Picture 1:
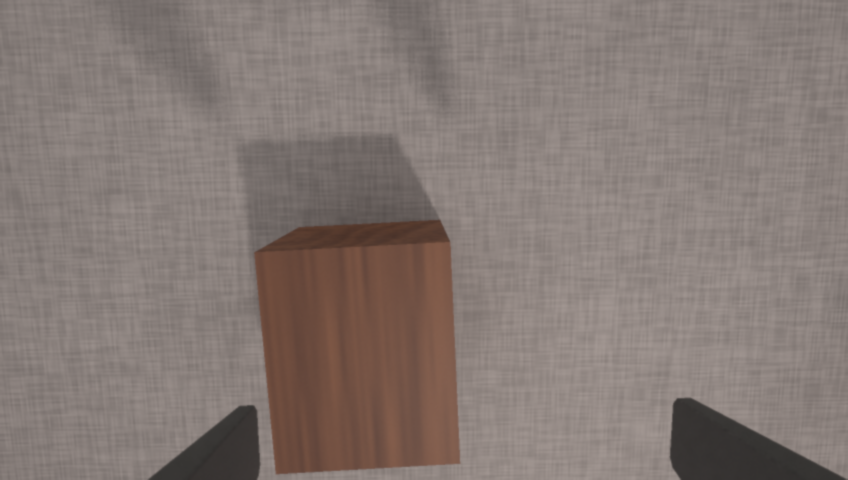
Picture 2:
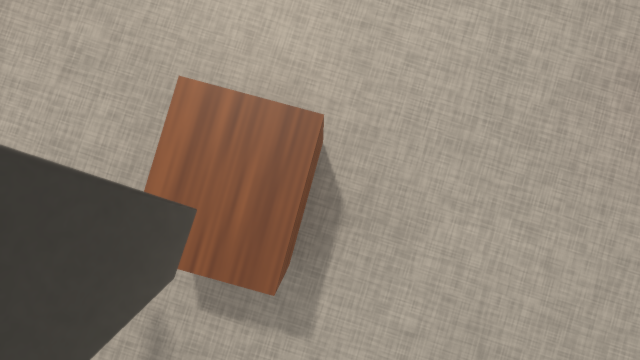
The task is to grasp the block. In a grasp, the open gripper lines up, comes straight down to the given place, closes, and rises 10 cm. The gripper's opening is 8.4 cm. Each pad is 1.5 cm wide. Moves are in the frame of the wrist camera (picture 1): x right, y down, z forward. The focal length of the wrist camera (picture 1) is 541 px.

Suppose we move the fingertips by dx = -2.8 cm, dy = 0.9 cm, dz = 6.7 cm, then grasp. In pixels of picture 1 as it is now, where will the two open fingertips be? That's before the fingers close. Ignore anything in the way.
(235, 390) and (492, 386)

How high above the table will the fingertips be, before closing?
7.7 cm

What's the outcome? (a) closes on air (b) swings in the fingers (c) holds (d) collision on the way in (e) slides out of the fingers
a

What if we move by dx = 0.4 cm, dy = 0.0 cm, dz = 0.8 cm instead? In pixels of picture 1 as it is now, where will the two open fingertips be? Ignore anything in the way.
(289, 424) and (674, 418)

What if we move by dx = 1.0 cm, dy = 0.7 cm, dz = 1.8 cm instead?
(322, 438) and (677, 432)
